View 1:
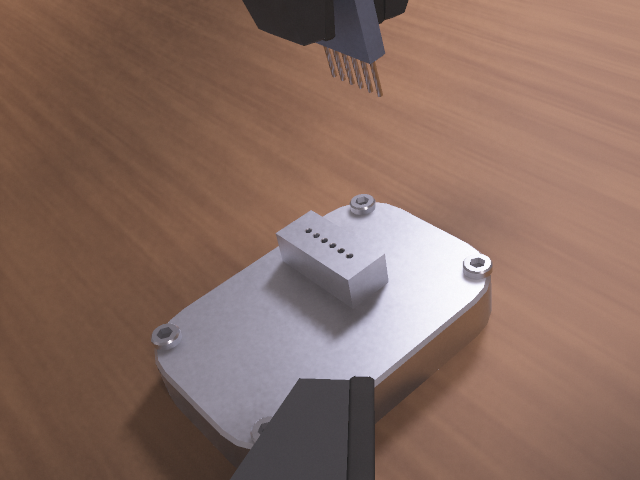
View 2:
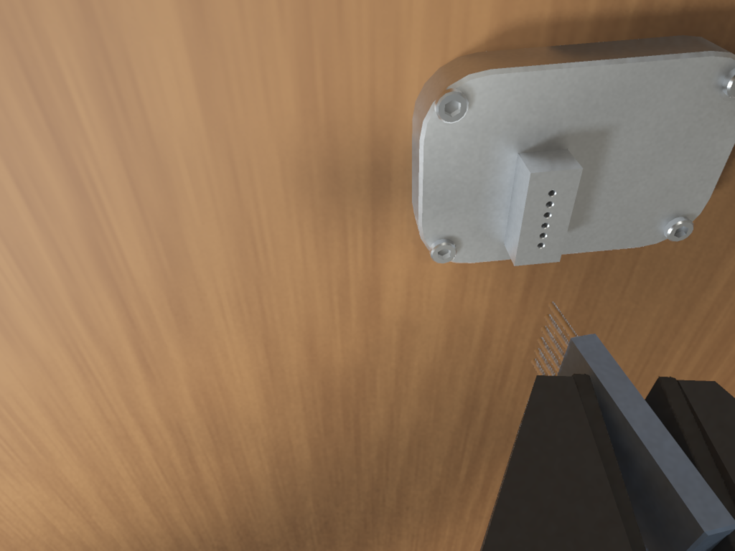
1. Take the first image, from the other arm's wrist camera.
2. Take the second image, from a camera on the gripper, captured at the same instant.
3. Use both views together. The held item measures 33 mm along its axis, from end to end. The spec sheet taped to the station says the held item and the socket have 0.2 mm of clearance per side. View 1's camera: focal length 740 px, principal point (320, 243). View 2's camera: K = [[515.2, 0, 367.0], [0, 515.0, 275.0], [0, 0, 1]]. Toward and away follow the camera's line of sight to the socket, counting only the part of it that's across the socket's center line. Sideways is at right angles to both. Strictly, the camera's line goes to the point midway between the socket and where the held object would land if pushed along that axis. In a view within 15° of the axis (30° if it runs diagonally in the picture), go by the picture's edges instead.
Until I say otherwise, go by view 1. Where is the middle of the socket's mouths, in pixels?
(328, 242)
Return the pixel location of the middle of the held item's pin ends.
(356, 85)
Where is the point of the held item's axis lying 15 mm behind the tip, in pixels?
(337, 10)
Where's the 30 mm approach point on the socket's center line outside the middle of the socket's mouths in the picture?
(303, 114)
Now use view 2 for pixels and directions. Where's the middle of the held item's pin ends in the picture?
(541, 333)
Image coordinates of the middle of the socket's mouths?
(546, 220)
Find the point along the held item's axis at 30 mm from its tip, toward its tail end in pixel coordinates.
(668, 531)
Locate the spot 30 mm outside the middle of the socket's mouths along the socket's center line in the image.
(612, 330)
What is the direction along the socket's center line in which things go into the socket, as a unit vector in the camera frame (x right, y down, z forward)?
[-0.08, -0.65, 0.75]
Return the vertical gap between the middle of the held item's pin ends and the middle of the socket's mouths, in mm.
30.7 mm
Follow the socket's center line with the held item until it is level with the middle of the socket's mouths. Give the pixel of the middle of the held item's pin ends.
(489, 219)
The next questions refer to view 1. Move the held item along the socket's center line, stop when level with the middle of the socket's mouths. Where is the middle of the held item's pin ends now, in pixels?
(375, 217)
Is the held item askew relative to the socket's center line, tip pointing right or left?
Right
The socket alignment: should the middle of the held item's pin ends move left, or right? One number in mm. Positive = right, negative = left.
-10.3
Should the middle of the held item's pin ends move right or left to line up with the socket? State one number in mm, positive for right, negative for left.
-10.3
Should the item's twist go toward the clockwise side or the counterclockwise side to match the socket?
counterclockwise
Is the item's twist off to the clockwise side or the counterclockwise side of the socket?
clockwise
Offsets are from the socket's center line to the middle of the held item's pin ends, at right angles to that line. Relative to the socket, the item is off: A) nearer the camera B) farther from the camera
B
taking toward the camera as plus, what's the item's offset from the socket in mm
-5.8 mm
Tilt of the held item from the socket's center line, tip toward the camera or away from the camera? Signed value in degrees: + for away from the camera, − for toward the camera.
+4
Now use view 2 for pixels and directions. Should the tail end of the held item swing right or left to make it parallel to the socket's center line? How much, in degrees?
Left, 6°
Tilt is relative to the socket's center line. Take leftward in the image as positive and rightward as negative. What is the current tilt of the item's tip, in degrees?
6°
